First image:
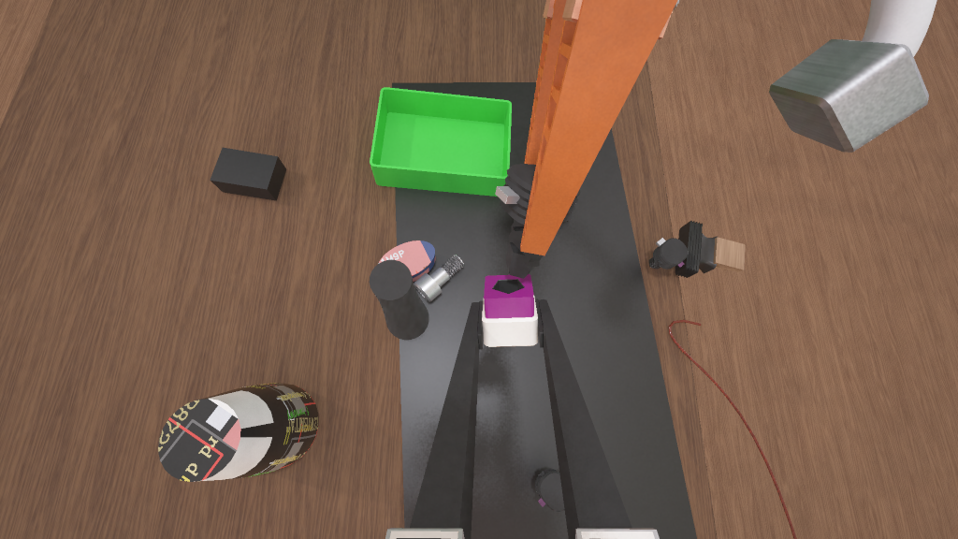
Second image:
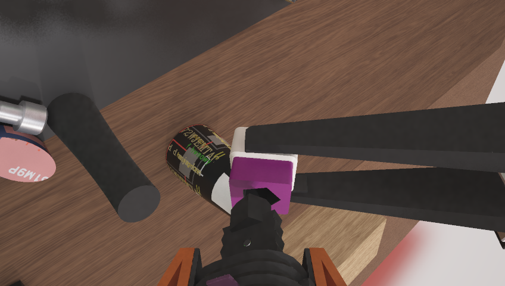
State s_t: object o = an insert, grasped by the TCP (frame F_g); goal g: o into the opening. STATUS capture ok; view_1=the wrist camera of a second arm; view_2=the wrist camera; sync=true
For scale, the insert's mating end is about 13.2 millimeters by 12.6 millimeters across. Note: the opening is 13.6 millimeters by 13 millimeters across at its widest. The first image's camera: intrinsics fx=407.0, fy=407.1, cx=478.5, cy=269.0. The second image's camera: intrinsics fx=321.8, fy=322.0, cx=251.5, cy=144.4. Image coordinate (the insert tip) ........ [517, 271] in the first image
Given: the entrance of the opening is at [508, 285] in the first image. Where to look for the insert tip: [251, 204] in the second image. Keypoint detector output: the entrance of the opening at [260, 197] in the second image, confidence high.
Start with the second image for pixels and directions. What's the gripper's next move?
Swing the insert's tail end 6° left and 15° away from the camera, pivoting on its tip. Twist it 28° clockwise, as seen from its tail end. Shift the insert 2.5 mm right and 4.2 mm away from the camera. Then guide it straight in.
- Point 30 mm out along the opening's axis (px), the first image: [505, 219]
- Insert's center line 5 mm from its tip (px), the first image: [520, 262]
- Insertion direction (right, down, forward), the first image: [0.07, 0.90, 0.42]
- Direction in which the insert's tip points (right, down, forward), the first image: [-0.18, 0.83, 0.53]
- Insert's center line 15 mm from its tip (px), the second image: [251, 240]
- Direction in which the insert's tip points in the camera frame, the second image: [0.00, -0.57, 0.82]
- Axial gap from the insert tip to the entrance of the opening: 5.4 mm
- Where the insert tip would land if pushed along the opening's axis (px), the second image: [253, 190]
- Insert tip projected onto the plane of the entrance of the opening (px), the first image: [518, 283]
